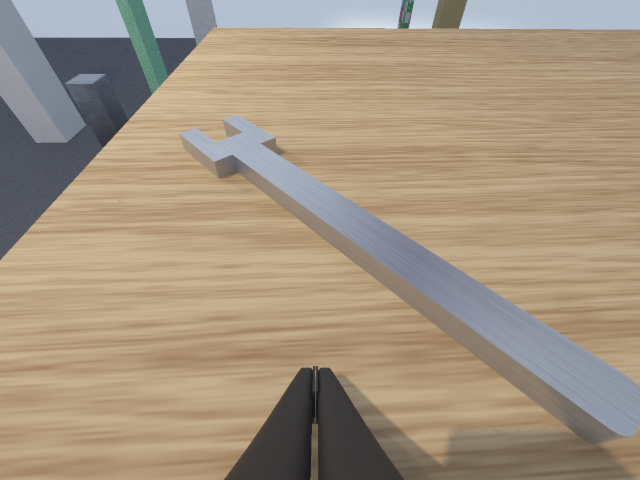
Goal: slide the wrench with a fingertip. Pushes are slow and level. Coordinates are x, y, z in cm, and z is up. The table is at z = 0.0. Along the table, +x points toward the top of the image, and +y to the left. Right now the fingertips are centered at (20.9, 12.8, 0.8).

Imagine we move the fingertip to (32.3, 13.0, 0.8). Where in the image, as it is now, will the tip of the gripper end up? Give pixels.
(313, 192)

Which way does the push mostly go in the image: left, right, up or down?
up

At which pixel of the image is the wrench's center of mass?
(316, 205)

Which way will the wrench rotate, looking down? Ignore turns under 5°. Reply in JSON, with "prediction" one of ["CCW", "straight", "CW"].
{"prediction": "straight"}

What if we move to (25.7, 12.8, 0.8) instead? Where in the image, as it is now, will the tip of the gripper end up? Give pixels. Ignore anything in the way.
(316, 275)

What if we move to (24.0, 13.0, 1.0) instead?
(309, 303)

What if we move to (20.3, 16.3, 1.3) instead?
(210, 394)

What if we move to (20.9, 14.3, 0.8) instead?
(272, 380)

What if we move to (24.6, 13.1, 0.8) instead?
(307, 294)

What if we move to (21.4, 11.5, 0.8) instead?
(347, 366)
